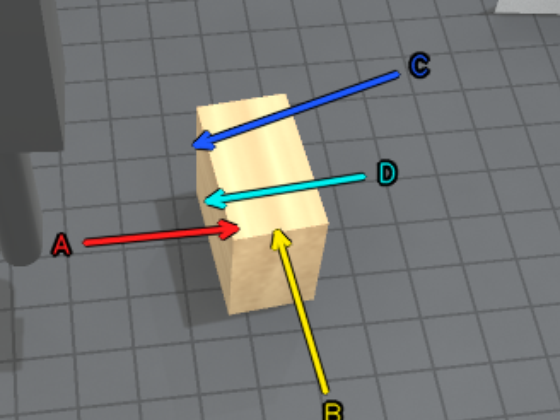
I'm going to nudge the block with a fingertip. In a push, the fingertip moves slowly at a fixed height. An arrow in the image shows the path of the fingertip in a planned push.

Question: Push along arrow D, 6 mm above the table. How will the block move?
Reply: It slides, and turns counterclockwise by about 60° (seen from above).
